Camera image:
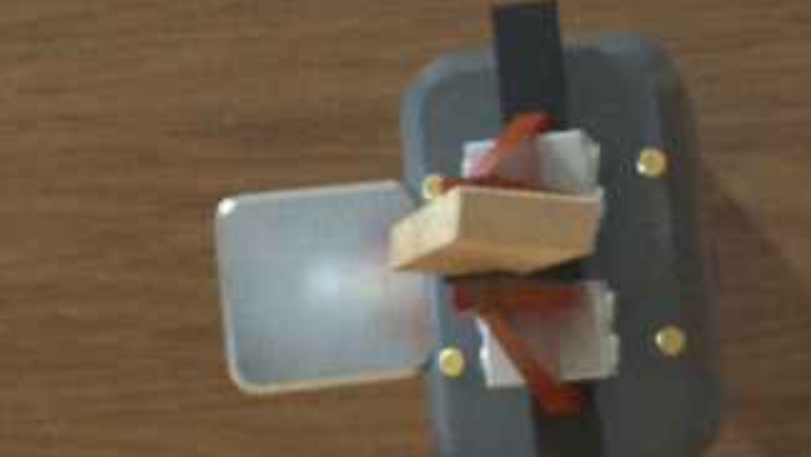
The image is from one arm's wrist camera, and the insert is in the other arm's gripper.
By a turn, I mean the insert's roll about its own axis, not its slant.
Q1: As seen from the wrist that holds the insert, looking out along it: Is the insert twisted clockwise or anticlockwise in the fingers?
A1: Anticlockwise

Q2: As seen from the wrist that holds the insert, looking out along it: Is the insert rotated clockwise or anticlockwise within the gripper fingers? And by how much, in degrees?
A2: Anticlockwise, 10°

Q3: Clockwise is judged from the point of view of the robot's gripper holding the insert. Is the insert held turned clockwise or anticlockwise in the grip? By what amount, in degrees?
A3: Anticlockwise, 10°
